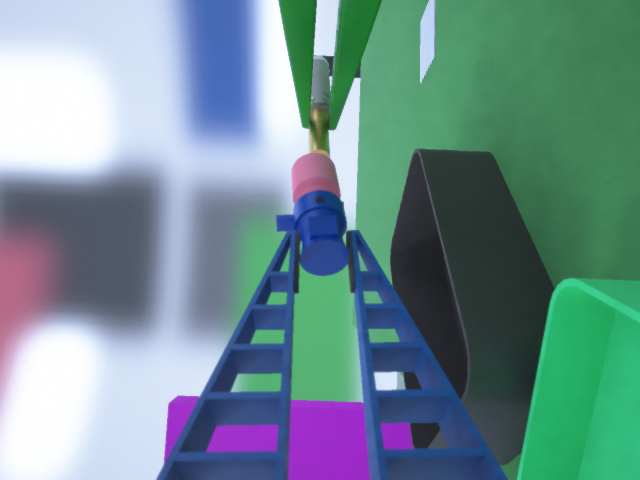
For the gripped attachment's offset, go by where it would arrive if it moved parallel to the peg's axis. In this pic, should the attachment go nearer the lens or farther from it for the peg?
Farther

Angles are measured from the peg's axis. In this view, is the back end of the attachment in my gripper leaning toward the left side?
No

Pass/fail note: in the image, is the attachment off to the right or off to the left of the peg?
Off to the left

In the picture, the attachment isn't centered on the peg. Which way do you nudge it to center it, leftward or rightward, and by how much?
Rightward, 2.9 mm

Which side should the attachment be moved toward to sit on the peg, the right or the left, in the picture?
right
